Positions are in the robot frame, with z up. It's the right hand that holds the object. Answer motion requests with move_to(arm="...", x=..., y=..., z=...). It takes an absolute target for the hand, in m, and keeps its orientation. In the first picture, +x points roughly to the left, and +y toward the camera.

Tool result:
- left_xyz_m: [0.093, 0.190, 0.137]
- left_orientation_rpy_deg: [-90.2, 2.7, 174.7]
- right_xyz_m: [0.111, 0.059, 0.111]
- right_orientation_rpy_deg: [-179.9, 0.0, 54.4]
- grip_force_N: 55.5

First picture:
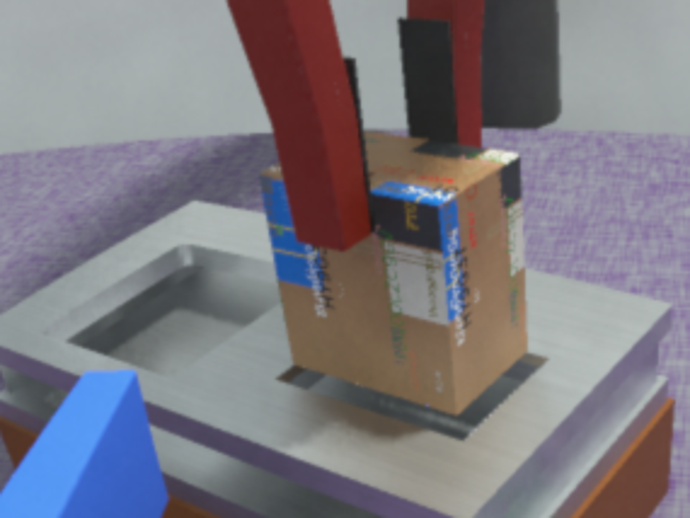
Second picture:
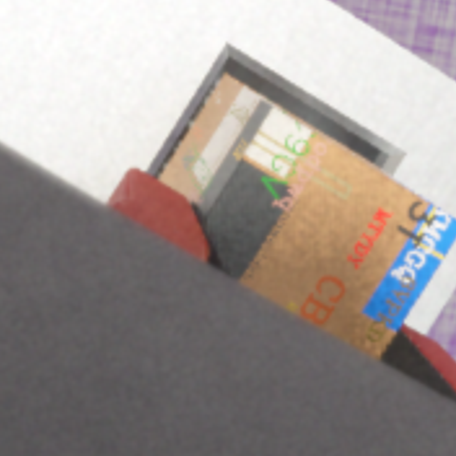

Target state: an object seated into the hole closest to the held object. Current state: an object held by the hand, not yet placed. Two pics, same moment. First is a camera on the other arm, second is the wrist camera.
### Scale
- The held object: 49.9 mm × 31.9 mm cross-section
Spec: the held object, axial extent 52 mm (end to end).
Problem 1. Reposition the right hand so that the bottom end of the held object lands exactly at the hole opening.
move_to(arm="right", x=0.111, y=0.061, z=0.109)
